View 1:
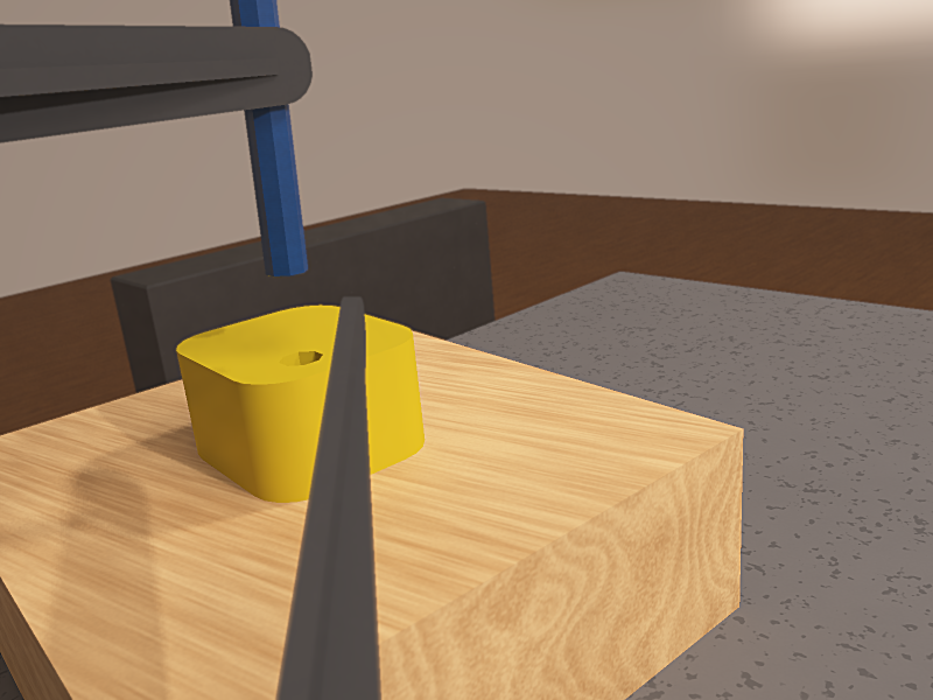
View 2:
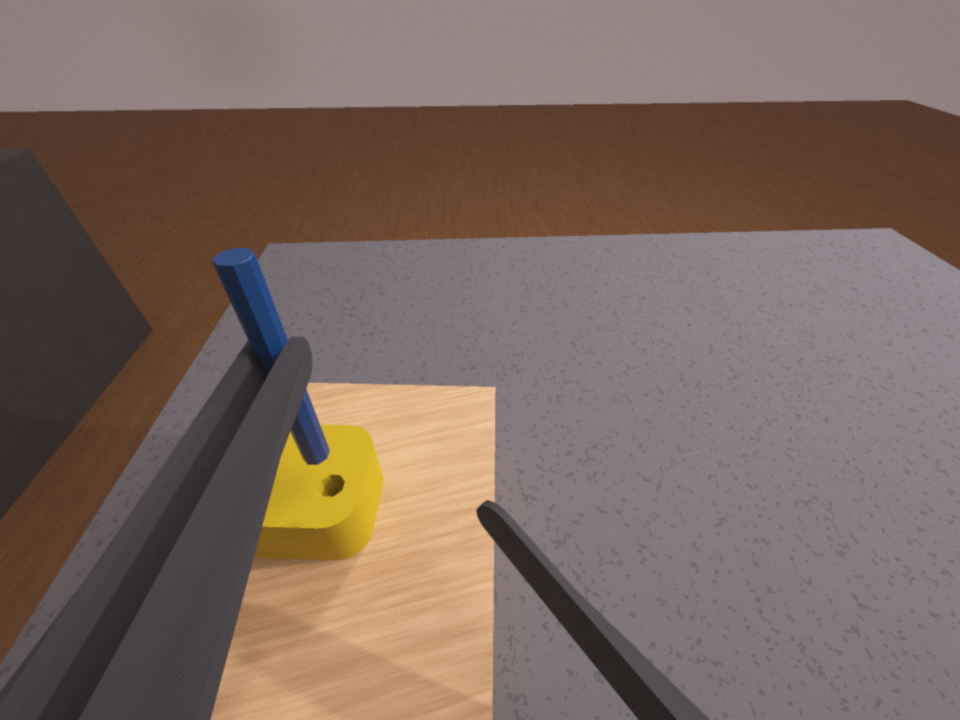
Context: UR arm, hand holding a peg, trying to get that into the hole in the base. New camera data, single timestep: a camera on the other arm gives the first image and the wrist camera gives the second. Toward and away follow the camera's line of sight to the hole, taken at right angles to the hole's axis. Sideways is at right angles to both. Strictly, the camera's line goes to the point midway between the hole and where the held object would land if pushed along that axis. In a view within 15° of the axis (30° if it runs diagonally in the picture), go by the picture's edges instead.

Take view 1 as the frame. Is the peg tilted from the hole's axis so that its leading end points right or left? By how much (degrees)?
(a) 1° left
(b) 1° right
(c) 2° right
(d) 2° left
d

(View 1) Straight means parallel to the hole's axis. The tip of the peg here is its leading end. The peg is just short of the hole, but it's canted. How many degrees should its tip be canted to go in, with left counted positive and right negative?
-2°

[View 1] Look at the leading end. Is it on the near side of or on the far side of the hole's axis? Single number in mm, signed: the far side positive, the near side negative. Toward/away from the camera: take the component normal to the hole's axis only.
1

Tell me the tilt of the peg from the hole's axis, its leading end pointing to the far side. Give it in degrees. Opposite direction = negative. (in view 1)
-1

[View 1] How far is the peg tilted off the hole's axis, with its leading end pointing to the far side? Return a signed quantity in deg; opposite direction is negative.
-1
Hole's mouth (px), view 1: (301, 358)
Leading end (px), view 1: (287, 272)
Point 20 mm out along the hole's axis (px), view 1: (287, 271)
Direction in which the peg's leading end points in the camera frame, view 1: [0.06, 0.95, 0.29]
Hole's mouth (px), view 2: (331, 485)
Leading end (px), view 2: (316, 454)
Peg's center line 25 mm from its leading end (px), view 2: (295, 405)
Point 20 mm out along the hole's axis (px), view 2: (317, 454)
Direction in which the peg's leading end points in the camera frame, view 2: [0.00, 0.75, 0.66]
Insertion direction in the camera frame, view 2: [0.00, 0.73, 0.69]
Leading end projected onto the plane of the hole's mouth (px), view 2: (330, 484)
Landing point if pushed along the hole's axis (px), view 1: (300, 357)

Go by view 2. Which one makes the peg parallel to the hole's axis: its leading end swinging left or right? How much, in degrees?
Right, 1°

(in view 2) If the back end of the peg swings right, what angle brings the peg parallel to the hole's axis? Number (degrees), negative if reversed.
-1
